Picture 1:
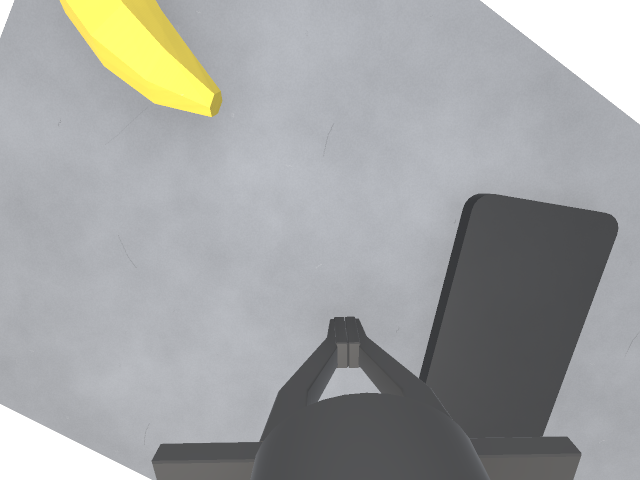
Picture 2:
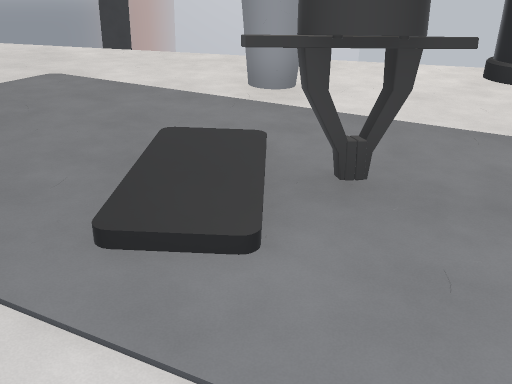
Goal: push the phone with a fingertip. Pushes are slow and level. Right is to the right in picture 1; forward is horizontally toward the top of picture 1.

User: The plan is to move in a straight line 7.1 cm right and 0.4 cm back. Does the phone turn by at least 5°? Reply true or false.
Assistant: false

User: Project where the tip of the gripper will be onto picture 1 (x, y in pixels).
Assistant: [476, 334]

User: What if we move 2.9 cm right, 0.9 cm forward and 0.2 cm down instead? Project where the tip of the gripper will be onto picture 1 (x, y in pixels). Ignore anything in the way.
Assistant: [398, 311]
